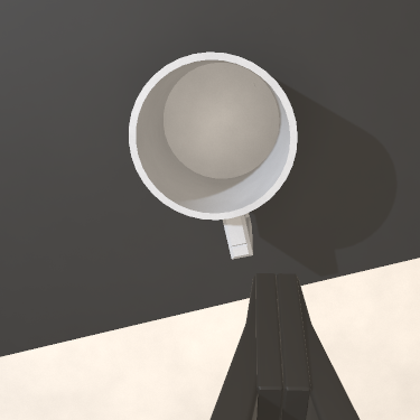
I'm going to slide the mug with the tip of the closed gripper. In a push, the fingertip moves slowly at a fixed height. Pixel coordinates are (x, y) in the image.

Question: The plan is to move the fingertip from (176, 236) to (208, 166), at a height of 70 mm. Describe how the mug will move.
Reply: It slides along with almost no turn.

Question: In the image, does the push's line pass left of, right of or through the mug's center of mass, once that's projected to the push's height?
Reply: Through it

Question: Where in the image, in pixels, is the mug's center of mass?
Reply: (220, 137)

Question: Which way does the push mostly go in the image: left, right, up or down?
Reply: up
